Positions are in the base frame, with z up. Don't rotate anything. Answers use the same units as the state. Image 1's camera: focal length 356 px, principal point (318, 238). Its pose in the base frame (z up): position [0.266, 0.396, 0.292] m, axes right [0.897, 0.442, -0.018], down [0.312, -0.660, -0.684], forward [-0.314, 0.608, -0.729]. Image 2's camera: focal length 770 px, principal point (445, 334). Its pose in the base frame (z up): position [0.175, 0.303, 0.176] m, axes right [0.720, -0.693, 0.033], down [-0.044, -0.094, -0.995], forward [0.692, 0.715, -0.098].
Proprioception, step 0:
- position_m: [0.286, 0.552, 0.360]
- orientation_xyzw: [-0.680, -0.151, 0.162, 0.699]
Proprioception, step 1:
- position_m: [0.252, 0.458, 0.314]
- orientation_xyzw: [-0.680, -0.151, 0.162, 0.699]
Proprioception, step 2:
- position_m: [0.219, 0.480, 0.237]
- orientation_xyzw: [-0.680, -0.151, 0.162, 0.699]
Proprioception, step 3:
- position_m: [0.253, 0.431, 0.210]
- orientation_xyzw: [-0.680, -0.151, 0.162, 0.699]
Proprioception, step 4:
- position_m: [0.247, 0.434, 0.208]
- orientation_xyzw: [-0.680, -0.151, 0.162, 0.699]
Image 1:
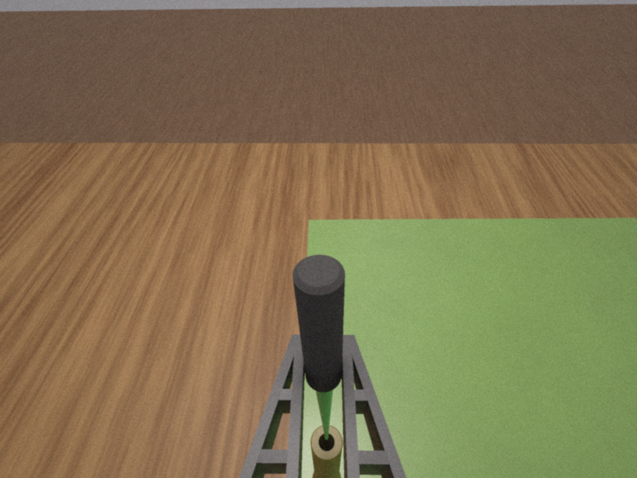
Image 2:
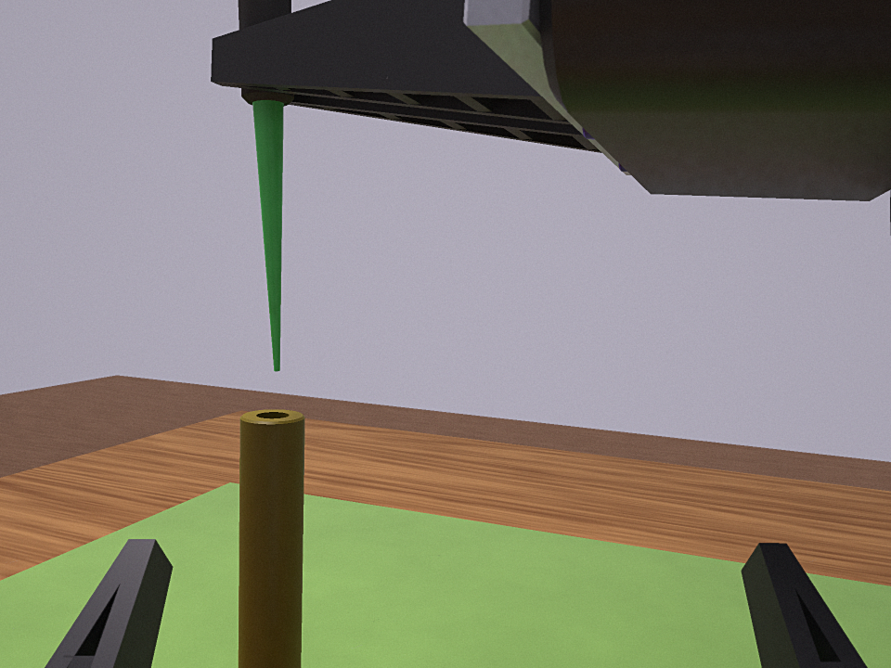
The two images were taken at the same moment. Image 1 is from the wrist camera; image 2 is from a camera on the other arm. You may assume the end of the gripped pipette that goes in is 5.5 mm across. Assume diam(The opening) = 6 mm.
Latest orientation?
[-0.680, -0.151, 0.162, 0.699]
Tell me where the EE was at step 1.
[0.252, 0.458, 0.314]
